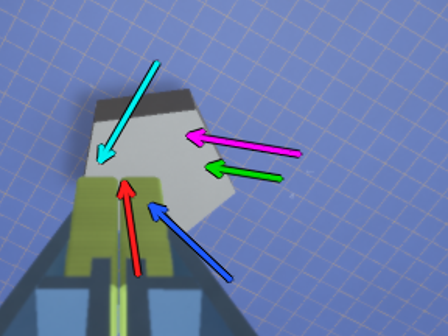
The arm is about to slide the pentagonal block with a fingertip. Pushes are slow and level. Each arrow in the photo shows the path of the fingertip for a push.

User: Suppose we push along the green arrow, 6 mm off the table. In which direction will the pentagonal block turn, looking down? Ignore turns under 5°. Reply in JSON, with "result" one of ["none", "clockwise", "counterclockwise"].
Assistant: {"result": "none"}
